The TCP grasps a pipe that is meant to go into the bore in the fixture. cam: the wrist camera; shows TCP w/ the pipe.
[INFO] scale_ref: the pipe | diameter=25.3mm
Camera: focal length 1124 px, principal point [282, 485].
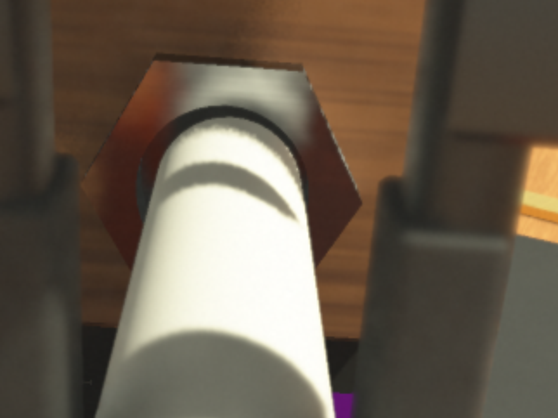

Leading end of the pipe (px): [228, 191]
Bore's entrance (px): [222, 194]
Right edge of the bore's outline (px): [308, 201]
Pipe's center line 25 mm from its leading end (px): [226, 238]
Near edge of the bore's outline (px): [228, 105]
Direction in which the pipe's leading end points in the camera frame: [-0.03, -0.52, 0.86]
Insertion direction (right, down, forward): [-0.02, -0.52, 0.86]
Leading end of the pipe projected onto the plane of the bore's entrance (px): [229, 187]
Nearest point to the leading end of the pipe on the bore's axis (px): [222, 199]
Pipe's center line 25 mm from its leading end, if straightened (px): [226, 239]
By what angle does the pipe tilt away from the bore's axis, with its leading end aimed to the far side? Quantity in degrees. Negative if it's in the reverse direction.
0
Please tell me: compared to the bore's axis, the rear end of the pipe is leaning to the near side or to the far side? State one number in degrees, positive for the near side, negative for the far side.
0
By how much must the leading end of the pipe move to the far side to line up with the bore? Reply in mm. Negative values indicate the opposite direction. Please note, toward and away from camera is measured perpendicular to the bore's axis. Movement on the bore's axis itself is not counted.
+1
